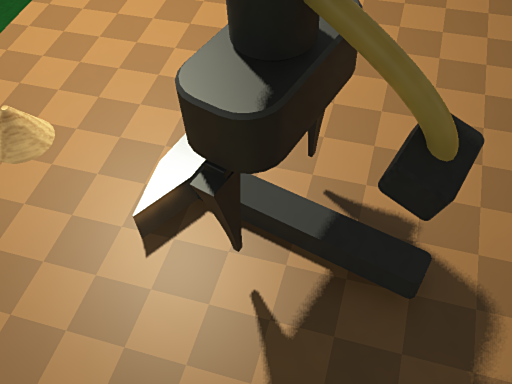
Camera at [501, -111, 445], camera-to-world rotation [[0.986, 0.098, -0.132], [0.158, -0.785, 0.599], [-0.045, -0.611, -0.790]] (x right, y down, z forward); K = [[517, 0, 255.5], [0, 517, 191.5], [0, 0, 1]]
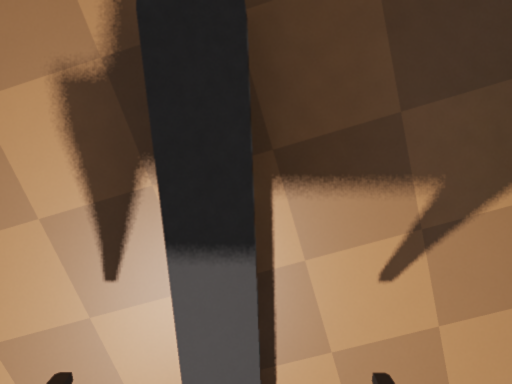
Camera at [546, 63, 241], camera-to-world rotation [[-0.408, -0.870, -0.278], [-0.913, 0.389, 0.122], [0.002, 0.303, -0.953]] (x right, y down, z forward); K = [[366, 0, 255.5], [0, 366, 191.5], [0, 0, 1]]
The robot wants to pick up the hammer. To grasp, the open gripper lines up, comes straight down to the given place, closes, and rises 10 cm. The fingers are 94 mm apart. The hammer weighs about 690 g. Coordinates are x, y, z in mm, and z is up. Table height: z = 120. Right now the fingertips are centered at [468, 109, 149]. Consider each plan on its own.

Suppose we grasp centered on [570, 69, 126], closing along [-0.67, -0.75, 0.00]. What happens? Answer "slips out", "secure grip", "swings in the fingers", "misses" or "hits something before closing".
slips out

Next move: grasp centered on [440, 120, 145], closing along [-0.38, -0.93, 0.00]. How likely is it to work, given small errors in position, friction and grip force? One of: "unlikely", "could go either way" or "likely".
unlikely

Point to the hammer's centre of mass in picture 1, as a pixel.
[202, 169]

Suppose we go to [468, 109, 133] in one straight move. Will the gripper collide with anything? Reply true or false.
false
